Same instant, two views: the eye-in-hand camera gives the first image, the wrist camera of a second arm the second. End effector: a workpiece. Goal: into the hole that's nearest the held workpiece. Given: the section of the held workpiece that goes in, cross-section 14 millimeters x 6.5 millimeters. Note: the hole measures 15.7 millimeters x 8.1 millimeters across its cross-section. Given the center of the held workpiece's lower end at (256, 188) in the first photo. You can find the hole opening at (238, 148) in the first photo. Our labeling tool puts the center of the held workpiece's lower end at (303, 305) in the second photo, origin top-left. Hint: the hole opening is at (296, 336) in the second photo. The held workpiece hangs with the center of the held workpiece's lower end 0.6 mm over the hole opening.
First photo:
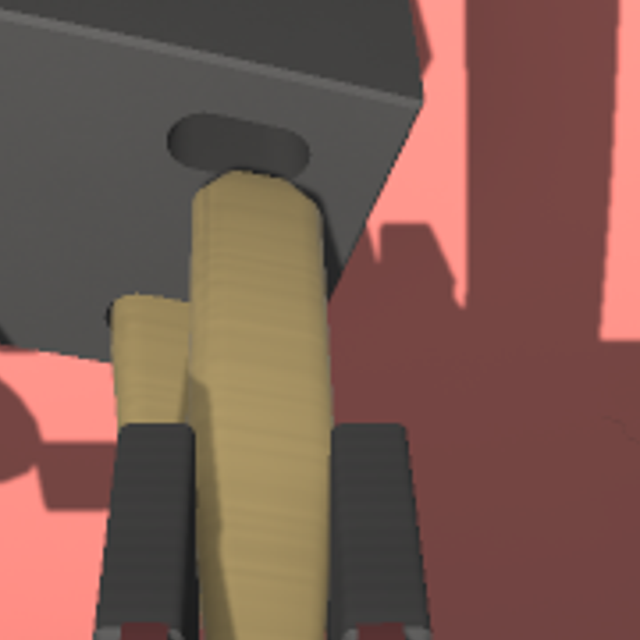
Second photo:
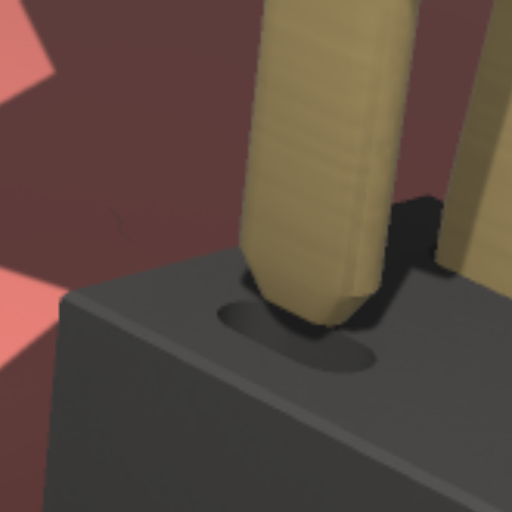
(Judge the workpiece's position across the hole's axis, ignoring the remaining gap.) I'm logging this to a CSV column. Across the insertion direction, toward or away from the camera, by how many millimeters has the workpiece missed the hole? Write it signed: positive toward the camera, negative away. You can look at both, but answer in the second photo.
-6
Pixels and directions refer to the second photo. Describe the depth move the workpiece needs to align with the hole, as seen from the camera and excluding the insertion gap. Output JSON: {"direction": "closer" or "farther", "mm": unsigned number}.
{"direction": "closer", "mm": 6}
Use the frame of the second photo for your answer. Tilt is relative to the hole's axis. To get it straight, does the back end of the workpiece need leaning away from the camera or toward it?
Away from the camera
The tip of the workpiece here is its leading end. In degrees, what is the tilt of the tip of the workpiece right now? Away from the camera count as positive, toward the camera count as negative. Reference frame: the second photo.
+3°
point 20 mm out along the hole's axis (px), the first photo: (242, 283)
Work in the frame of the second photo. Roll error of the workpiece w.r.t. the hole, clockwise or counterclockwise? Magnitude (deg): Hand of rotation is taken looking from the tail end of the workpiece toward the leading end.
counterclockwise, 2 degrees
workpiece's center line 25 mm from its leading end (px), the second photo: (338, 27)
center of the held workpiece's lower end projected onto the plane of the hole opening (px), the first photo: (256, 184)
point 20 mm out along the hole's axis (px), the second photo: (326, 109)
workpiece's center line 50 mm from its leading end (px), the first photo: (263, 556)
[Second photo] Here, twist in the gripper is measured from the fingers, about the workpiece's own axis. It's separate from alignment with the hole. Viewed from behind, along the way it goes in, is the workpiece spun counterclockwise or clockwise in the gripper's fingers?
clockwise
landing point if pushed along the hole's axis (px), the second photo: (303, 311)
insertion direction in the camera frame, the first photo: [-0.02, -0.75, 0.66]
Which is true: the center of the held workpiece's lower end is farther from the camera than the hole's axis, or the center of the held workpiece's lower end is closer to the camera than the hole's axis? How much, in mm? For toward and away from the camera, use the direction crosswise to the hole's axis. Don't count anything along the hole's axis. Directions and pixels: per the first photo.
farther, 5 mm
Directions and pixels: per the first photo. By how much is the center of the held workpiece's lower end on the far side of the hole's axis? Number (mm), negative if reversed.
+5
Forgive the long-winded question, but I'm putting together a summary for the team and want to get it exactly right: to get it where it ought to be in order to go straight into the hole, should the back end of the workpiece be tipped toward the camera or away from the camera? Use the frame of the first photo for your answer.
Away
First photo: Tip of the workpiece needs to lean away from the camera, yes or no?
No
